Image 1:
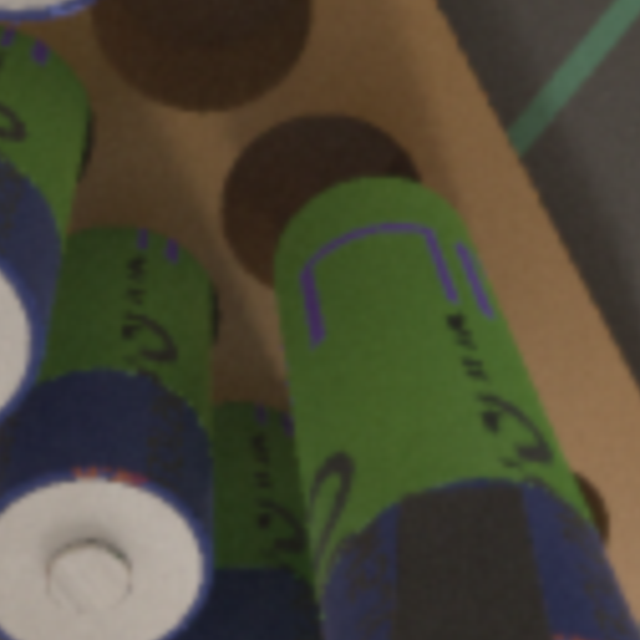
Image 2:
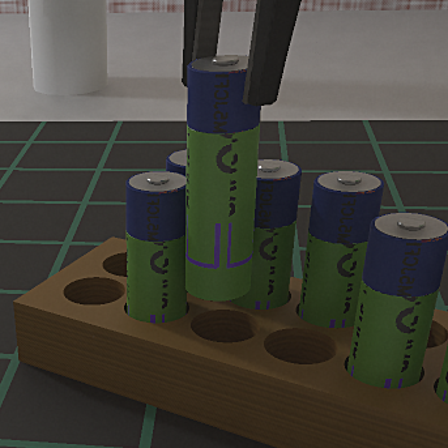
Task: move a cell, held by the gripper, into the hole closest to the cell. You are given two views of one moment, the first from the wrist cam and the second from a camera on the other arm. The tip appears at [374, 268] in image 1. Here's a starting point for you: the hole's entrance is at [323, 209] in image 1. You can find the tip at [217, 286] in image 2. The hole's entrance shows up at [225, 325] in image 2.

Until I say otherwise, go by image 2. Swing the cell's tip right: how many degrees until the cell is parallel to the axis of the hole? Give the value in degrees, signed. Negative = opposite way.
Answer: -1

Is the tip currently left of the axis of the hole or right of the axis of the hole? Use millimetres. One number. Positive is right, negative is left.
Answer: -3.2

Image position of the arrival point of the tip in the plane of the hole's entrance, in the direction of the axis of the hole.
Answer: [215, 328]

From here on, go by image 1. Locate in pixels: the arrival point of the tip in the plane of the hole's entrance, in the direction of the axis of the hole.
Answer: [360, 206]

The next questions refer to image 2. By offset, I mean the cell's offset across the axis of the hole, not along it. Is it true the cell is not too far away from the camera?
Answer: Yes

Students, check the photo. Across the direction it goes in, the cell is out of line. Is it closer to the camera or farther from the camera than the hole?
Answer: Closer

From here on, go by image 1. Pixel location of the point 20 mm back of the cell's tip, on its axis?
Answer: [401, 366]

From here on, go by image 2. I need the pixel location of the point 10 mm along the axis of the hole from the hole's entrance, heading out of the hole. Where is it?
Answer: [226, 299]

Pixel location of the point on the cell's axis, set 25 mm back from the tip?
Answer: [220, 214]

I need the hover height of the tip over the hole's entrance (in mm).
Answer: 15.7
